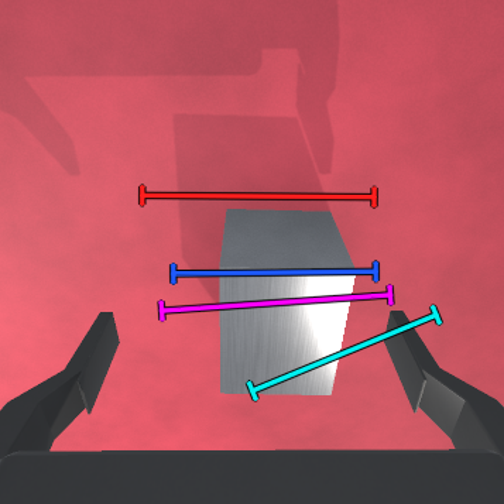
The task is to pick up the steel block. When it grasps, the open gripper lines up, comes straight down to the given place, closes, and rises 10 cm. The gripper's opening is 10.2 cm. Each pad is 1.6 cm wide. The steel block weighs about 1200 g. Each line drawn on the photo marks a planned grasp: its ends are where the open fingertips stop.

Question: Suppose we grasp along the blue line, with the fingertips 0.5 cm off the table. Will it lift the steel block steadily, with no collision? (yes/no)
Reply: yes
